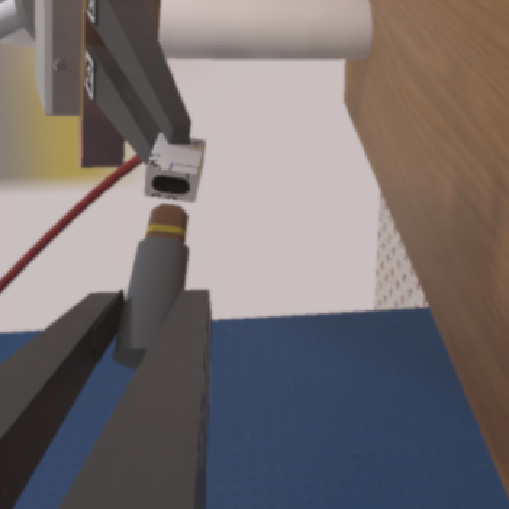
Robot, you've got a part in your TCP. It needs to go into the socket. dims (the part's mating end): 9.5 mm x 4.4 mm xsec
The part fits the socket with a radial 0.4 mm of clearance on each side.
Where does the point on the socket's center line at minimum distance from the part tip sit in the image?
[164, 208]
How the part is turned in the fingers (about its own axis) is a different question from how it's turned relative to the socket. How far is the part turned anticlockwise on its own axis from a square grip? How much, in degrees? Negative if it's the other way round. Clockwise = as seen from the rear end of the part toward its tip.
-14
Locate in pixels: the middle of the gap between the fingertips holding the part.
[153, 302]
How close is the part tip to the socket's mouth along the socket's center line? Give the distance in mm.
13 mm
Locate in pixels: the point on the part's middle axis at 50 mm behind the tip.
[148, 334]
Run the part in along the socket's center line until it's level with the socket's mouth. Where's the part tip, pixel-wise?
[177, 186]
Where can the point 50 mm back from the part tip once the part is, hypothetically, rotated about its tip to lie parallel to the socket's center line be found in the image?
[135, 332]
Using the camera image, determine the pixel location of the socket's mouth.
[170, 185]
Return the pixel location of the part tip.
[170, 209]
